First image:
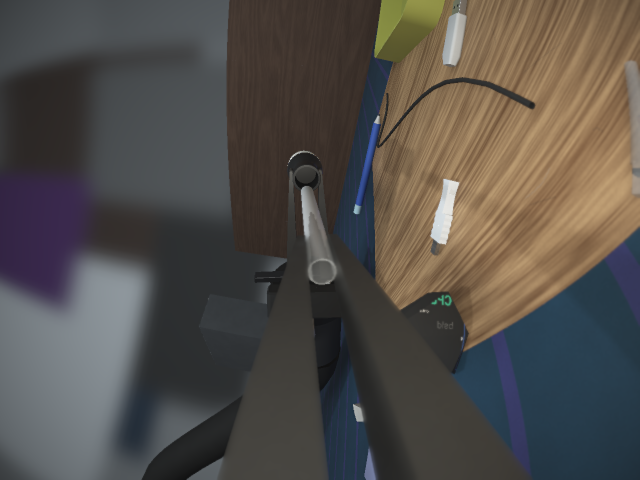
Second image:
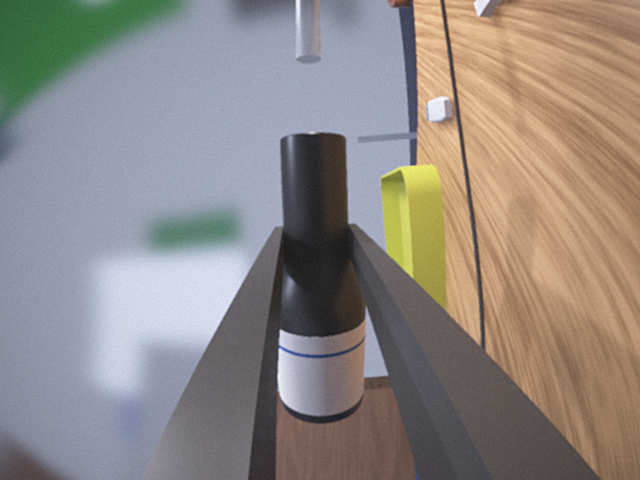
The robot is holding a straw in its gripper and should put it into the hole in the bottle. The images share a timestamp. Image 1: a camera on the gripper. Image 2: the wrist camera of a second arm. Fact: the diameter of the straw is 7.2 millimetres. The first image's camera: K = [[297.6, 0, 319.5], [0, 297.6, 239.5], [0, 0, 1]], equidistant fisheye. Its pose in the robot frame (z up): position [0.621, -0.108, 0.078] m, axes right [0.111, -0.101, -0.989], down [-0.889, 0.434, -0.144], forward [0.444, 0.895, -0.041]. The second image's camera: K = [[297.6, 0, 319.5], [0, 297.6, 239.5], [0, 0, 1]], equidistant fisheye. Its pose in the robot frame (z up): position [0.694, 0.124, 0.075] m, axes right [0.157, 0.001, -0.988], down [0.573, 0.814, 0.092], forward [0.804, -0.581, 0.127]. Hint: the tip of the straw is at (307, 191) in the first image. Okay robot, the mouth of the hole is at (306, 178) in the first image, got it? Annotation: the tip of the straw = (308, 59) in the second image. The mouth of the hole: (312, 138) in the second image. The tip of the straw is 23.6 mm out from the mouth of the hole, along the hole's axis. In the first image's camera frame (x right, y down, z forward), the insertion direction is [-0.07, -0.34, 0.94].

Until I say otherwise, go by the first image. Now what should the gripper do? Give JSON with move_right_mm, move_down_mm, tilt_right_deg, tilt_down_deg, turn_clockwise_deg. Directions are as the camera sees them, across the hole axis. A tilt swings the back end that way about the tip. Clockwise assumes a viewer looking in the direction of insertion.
{"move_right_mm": 0.6, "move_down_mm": -4.6, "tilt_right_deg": 0, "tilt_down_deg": 0, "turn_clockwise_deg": 0}
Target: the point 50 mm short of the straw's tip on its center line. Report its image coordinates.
(310, 212)
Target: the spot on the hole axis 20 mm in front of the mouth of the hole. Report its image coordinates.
(307, 183)
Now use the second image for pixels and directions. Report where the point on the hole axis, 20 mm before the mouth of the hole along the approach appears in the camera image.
(311, 75)
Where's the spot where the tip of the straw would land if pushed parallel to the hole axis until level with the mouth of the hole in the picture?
(311, 135)
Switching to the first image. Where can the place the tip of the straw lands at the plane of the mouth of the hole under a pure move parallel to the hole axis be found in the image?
(305, 185)
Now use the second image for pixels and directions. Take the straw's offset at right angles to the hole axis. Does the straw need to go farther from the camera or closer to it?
Farther from the camera, by 4.7 mm.
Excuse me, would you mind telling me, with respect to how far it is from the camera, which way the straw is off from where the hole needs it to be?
Too near the camera
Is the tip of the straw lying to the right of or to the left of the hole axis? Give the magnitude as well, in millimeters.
Left, 0.5 mm
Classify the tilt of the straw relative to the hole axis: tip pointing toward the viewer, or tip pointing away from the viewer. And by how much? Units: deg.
0 degrees
